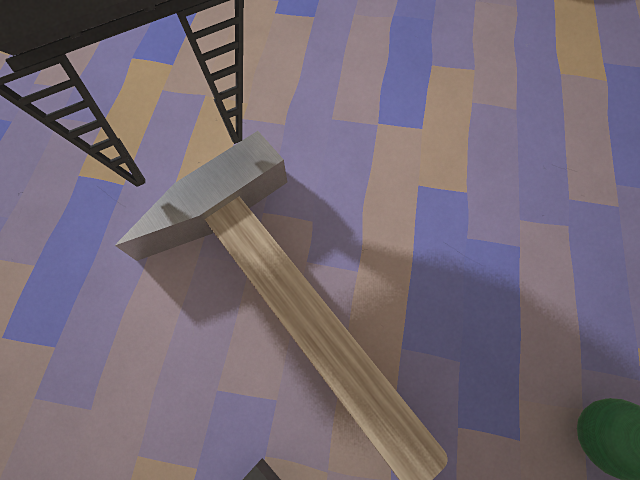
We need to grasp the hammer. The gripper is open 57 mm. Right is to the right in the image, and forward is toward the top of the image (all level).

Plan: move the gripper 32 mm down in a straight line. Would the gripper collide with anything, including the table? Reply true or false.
true
